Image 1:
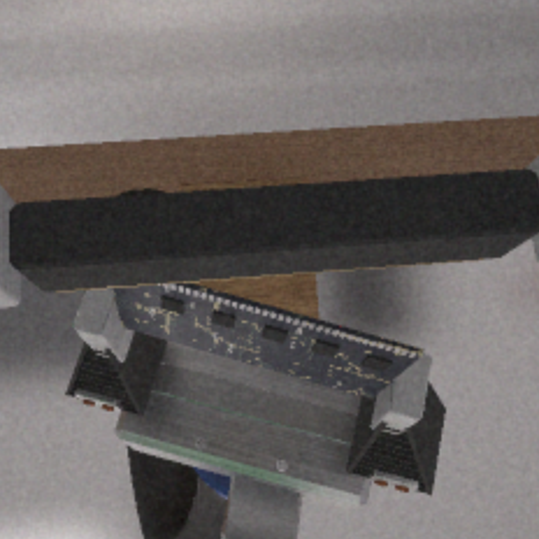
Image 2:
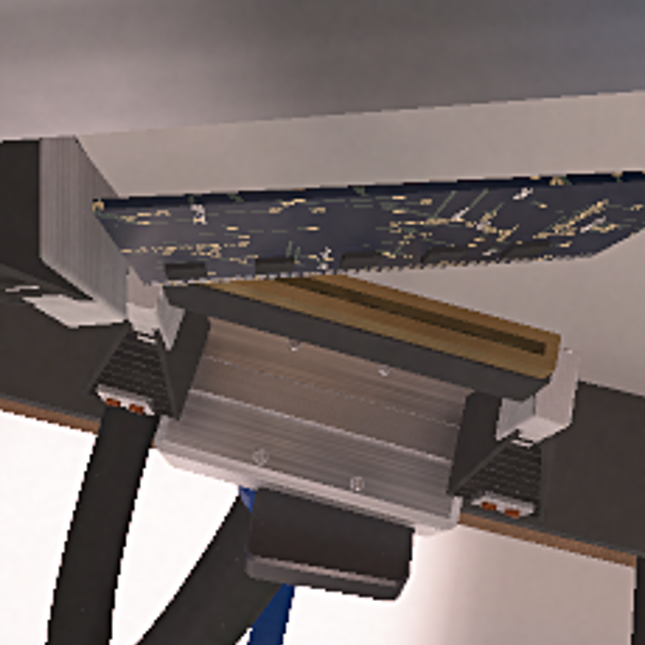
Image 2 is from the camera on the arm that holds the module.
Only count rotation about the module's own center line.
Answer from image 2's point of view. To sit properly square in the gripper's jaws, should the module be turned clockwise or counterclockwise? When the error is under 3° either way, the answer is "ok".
ok
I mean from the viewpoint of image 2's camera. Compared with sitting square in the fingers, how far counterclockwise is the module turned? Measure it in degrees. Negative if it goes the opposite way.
0
